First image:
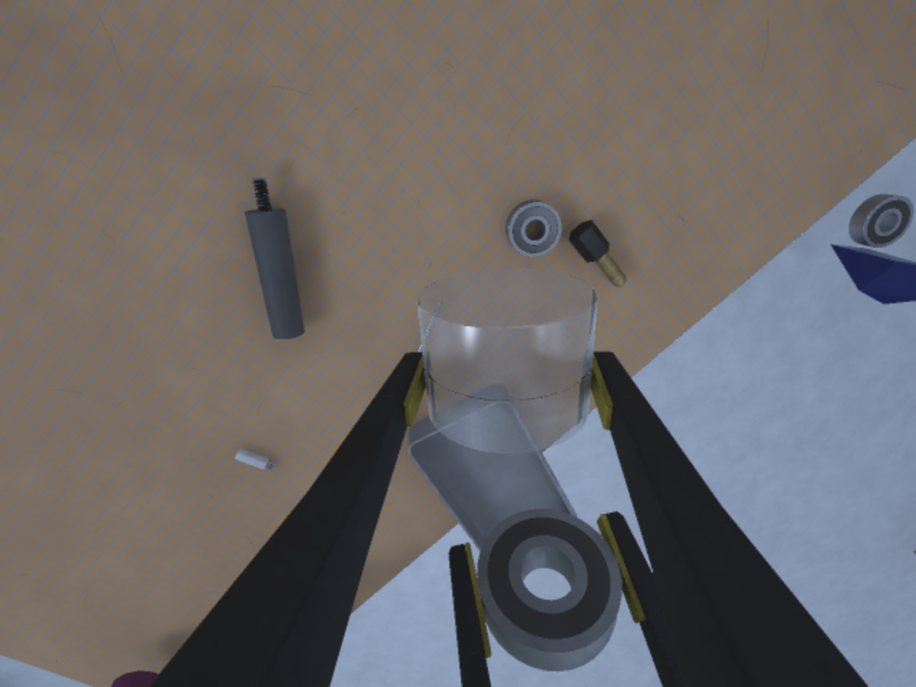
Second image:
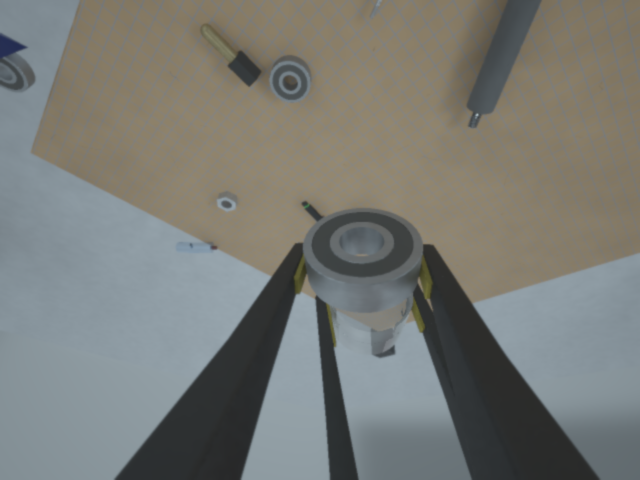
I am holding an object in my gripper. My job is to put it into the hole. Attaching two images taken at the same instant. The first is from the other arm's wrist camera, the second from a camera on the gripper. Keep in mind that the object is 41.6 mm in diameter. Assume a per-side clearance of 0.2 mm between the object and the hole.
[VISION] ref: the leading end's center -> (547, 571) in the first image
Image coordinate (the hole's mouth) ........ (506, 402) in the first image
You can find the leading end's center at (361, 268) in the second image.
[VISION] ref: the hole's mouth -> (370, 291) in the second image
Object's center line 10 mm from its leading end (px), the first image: (546, 587)
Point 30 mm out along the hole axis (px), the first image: (507, 484)
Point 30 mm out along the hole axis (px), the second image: (375, 259)
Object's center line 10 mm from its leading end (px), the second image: (361, 248)
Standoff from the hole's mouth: 48.5 mm
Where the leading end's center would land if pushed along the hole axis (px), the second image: (355, 322)
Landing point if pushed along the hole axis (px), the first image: (552, 436)
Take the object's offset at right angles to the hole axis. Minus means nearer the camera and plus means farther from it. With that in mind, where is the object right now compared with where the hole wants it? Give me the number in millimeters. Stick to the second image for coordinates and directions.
-18.5 mm
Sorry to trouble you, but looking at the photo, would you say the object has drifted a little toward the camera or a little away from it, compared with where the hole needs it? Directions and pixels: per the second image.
toward
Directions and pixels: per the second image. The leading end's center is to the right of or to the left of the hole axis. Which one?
Left
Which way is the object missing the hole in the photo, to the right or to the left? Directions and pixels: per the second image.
It's missing it to the left.
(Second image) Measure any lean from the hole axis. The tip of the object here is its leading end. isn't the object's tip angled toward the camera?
yes
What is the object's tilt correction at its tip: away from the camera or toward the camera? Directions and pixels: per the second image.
The tip needs 11° away from the camera.
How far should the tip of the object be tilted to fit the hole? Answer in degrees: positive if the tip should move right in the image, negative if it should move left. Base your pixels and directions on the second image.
-5°
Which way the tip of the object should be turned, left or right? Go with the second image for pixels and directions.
It should be turned to the left.
